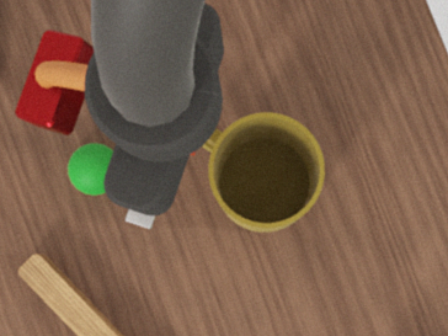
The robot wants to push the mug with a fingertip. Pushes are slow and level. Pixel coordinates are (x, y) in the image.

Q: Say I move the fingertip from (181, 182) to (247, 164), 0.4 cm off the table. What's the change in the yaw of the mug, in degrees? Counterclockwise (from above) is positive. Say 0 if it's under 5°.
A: -26
